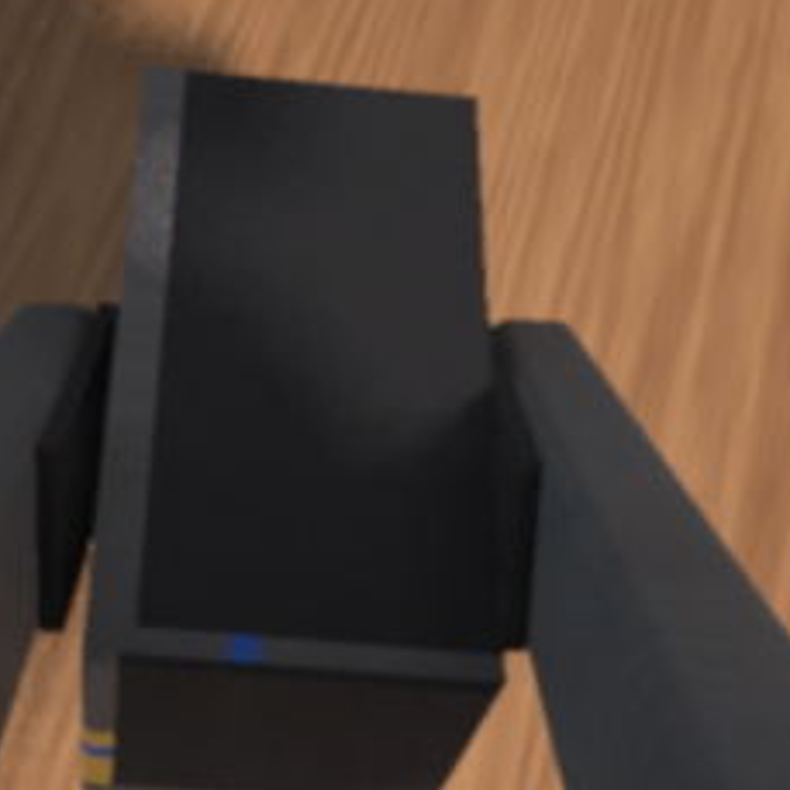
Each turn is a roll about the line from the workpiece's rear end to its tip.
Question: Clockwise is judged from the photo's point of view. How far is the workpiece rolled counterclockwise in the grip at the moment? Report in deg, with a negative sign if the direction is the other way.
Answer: -5.4
